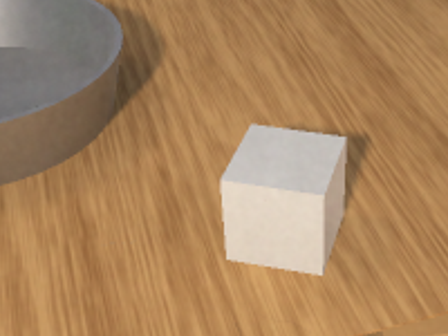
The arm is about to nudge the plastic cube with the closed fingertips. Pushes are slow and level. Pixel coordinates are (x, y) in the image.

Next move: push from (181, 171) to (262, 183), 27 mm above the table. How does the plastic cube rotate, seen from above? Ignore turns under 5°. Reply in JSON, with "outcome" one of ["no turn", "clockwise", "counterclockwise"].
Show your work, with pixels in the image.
In the image, it goes mostly right.
The center of mass is at (286, 198). Projected to the push's height, it's at (286, 186).
The push's line passes through the center of mass.
Pushing right, through the center of mass, slides it with almost no turn.
Answer: {"outcome": "no turn"}
